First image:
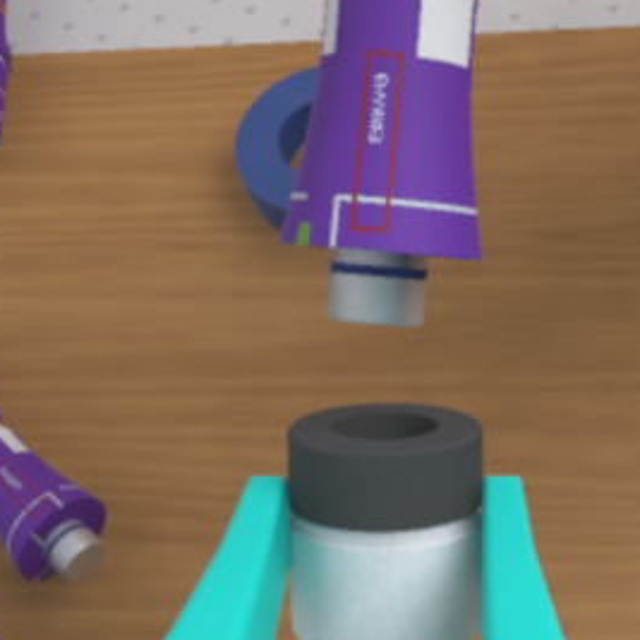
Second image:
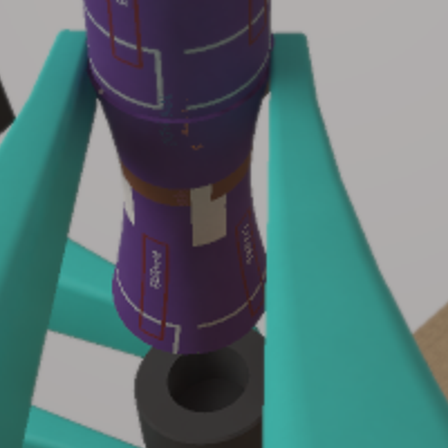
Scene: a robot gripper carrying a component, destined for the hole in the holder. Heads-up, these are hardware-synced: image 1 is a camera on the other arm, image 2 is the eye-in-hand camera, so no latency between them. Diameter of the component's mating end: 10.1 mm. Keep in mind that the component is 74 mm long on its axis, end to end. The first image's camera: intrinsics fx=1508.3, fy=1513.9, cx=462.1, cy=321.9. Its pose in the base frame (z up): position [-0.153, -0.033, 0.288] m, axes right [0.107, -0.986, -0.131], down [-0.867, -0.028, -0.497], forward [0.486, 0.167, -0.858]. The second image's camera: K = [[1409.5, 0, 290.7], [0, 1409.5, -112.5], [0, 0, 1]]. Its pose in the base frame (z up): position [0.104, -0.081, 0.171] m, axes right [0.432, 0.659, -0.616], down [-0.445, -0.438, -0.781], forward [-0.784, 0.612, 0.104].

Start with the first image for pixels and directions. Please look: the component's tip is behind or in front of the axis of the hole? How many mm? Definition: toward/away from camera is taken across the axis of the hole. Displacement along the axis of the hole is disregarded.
In front, 1.4 mm
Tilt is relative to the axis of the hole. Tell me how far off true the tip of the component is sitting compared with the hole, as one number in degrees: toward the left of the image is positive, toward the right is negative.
6°
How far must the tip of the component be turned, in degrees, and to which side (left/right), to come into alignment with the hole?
6 degrees, right
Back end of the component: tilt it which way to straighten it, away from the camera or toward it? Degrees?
Toward the camera, 9°
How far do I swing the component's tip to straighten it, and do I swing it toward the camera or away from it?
9°, away from the camera
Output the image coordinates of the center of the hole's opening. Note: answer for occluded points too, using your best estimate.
(384, 425)
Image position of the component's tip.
(374, 322)
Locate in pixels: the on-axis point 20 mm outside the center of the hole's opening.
(382, 239)
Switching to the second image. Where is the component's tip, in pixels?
(194, 312)
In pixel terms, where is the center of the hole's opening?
(208, 377)
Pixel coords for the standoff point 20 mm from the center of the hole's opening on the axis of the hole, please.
(192, 276)
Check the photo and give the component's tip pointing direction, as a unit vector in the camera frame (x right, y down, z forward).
[-0.02, 0.75, 0.66]
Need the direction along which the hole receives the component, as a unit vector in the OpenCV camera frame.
[0.07, 0.85, 0.53]
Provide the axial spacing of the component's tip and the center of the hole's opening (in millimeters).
11.5 mm
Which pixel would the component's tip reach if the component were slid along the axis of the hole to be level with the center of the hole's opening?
(203, 369)
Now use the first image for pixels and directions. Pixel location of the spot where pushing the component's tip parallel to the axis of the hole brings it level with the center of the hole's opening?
(376, 429)
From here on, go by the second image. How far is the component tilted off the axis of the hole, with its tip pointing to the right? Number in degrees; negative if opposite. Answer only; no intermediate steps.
-3
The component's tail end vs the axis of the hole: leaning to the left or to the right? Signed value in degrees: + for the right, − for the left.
3
